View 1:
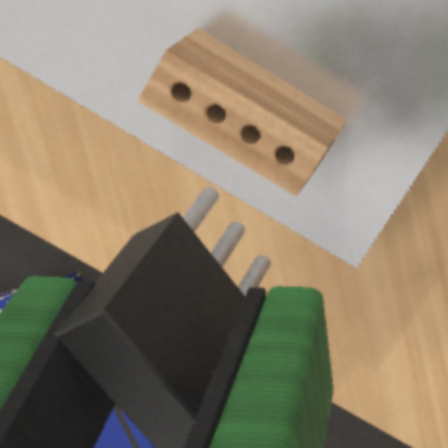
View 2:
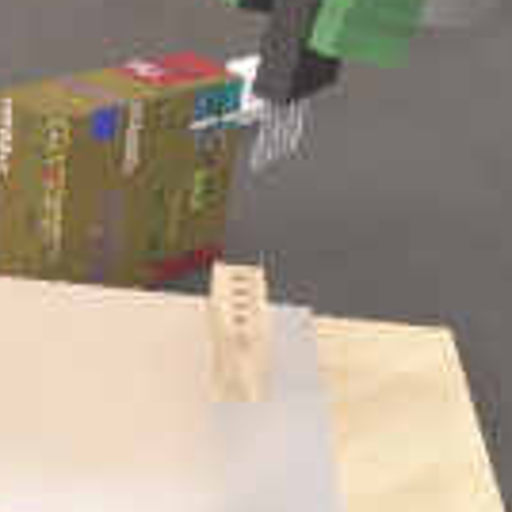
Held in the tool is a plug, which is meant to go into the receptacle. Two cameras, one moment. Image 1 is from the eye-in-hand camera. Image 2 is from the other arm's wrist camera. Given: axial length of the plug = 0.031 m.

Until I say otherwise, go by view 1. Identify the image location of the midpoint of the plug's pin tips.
[249, 245]

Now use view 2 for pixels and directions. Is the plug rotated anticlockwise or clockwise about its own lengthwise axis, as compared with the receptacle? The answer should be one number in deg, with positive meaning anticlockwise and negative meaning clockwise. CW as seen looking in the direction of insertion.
-27

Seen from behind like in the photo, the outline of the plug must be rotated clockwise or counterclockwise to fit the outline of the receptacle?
counterclockwise

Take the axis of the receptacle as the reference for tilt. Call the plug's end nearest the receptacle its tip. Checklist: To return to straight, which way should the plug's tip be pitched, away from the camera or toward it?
The tip should be pitched 3° away from the camera.

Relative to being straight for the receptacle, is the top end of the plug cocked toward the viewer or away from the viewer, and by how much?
Away from the viewer, 3°

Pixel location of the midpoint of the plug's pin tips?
[274, 157]

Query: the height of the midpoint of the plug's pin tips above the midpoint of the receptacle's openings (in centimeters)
2.03 cm

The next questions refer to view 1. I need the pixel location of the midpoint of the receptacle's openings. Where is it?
[232, 124]

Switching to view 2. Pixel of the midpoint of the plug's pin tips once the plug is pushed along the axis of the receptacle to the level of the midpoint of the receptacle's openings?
[257, 270]

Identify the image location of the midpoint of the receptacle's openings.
[240, 297]

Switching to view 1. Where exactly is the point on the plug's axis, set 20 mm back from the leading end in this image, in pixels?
[190, 340]

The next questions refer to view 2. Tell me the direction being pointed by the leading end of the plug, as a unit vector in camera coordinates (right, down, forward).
[-0.23, 0.86, 0.46]

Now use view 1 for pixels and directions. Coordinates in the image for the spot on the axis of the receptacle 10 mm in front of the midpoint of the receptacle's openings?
[208, 148]

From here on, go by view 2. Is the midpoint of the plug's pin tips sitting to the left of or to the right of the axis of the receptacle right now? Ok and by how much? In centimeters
Right, 0.20 cm

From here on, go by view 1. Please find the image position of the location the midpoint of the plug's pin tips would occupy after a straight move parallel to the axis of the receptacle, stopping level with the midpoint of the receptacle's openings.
[293, 187]

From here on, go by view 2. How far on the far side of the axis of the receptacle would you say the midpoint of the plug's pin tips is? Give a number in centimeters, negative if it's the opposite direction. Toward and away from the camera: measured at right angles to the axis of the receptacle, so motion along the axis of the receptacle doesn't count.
+1.10

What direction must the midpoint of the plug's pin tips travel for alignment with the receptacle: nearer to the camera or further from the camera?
Nearer

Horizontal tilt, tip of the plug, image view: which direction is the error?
Left

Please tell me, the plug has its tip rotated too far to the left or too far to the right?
Too far to the left.

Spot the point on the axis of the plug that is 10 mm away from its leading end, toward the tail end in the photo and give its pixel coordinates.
[290, 98]

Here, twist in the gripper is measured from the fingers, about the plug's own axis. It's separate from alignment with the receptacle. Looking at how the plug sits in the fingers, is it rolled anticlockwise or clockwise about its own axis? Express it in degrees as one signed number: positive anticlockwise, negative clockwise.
+31

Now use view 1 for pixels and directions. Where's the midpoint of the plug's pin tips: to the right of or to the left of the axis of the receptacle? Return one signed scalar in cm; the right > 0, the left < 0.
+0.71

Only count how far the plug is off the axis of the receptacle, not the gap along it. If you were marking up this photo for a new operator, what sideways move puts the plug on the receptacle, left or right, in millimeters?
Left, 7.1 mm
